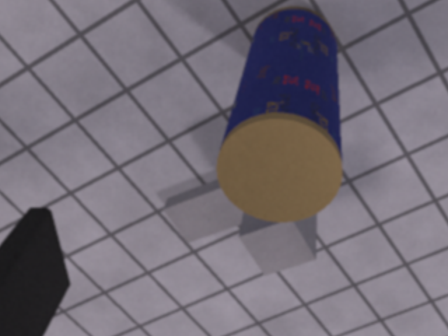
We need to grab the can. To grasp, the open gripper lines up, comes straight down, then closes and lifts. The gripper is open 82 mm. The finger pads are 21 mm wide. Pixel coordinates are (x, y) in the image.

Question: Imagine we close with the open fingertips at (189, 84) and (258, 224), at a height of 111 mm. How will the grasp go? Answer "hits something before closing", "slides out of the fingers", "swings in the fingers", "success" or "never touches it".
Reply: slides out of the fingers
